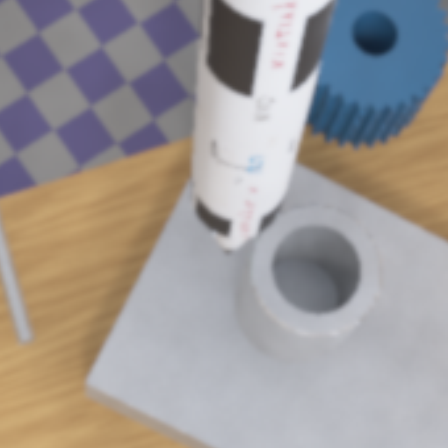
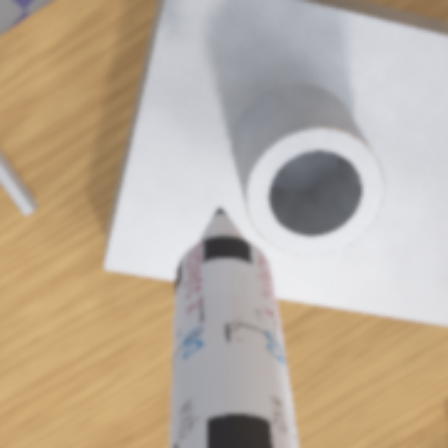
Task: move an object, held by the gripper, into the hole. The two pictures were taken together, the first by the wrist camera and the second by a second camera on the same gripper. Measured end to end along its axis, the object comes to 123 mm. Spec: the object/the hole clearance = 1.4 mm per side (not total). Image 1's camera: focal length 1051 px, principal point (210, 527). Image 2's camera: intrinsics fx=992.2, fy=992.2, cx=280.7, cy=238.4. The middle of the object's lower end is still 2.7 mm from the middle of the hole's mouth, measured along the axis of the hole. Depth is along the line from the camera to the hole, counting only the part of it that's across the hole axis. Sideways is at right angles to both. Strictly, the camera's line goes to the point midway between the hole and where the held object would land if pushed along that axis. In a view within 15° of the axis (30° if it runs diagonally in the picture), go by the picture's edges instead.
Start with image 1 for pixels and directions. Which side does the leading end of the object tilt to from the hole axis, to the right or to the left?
Right
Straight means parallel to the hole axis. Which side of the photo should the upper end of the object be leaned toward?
The right.
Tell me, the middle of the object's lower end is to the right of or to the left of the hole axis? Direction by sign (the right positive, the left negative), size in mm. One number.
-19.0
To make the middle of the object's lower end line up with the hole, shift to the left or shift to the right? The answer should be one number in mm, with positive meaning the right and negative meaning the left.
19.0
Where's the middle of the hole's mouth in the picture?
(316, 269)
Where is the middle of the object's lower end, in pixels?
(227, 250)
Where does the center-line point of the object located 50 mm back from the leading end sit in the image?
(245, 139)
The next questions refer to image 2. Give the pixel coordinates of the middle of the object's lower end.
(220, 210)
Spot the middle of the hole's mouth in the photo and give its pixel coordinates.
(315, 194)
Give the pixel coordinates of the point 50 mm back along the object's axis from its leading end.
(227, 346)
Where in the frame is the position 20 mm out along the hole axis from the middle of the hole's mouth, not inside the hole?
(334, 239)
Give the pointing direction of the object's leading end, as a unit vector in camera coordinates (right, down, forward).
[-0.08, -0.45, 0.89]
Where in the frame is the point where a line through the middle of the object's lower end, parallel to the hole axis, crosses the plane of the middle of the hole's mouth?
(218, 205)
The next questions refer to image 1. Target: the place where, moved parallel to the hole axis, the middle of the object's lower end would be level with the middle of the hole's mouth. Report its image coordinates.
(226, 254)
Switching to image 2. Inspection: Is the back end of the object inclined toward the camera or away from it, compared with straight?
The back end is inclined 2° toward the camera.
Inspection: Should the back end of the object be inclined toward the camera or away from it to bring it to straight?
The back end should be inclined 2° away from the camera.
